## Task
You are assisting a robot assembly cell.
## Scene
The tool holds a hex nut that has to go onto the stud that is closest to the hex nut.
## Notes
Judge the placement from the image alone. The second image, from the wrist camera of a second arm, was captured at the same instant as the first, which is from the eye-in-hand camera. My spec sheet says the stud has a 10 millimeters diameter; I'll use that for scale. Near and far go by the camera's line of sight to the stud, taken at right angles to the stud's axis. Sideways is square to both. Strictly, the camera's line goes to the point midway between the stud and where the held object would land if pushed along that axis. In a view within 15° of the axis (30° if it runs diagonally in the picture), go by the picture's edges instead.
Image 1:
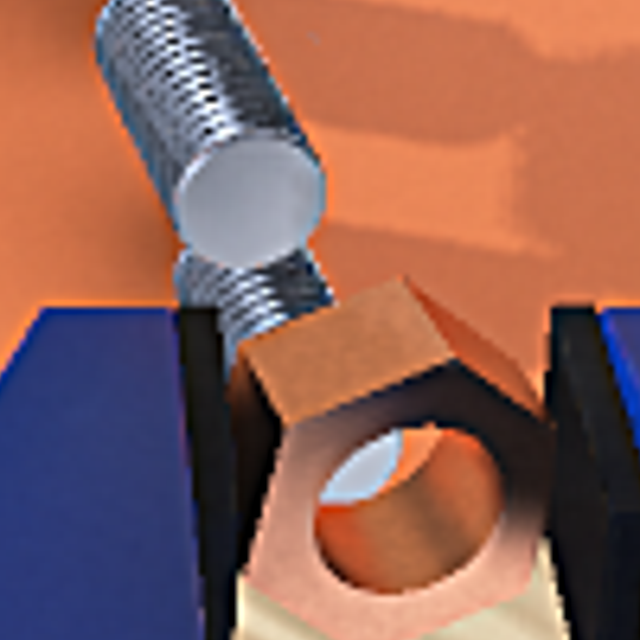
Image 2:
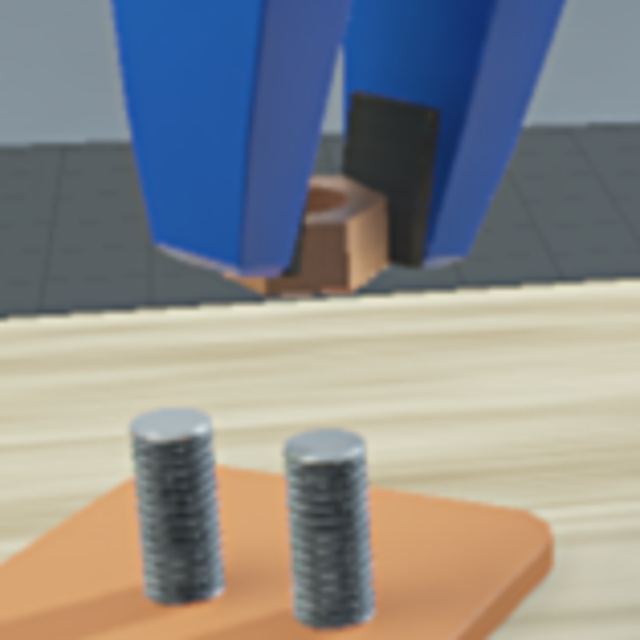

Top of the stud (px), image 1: (252, 204)
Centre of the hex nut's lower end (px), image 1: (355, 422)
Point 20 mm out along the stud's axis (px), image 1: (349, 392)
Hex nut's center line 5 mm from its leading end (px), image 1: (386, 474)
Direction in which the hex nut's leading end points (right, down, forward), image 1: [-0.23, -0.42, 0.88]
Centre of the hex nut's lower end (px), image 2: (305, 270)
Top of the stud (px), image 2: (324, 442)
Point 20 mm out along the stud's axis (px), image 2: (314, 280)
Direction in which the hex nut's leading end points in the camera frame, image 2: [-0.05, 0.92, 0.40]
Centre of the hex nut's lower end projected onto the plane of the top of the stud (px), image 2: (315, 440)
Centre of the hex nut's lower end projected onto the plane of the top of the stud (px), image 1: (253, 222)

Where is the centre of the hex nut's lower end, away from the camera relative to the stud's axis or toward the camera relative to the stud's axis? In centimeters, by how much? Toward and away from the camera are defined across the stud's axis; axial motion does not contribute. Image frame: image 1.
Away, 0.12 cm

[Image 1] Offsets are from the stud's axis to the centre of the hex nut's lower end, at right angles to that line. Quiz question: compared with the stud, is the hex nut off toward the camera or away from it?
Away from it

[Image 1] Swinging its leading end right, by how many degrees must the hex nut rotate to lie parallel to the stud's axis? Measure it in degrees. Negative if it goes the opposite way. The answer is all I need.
2

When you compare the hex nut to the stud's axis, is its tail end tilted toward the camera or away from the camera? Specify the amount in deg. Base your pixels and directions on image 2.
Toward, 2°

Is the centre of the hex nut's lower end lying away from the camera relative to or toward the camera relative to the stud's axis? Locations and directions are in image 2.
Away

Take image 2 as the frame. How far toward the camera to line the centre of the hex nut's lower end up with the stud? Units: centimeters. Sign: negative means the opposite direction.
0.08
